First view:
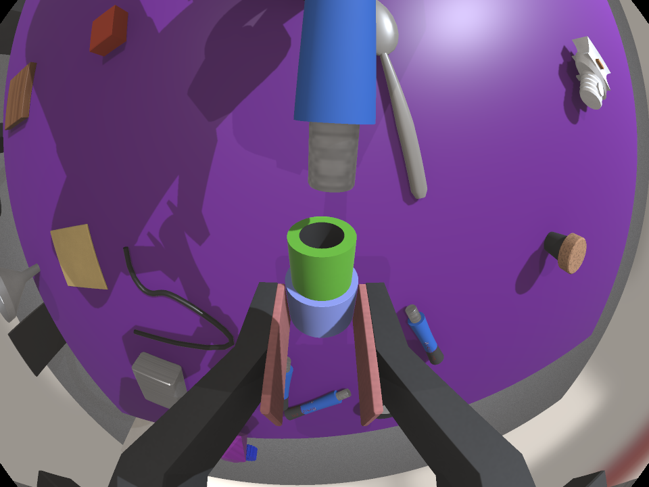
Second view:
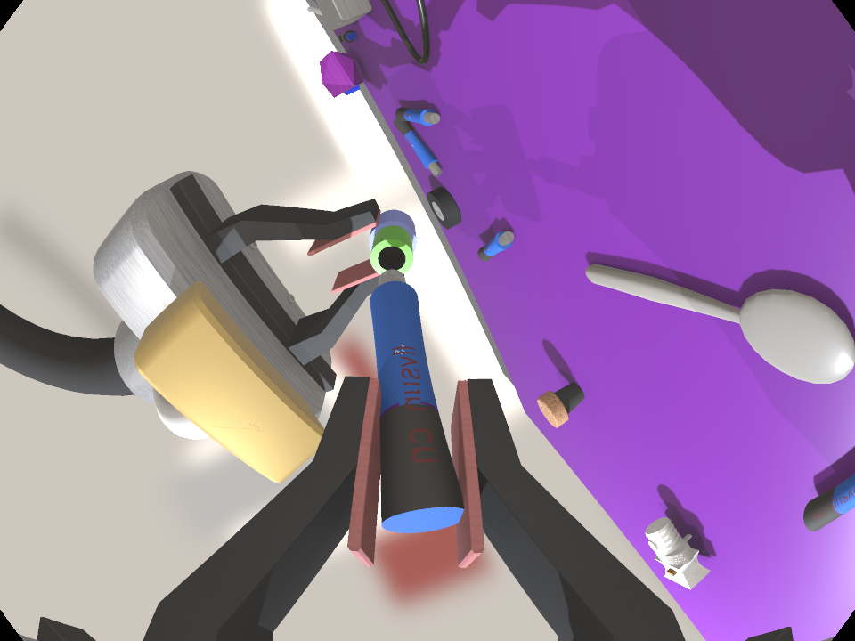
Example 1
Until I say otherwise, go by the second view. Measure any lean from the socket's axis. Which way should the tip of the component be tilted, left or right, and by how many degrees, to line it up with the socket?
Right, 5 degrees
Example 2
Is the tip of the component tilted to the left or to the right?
The tip is tilted to the left.
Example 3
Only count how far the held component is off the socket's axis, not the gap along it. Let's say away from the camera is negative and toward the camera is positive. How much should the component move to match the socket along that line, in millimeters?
+2 mm
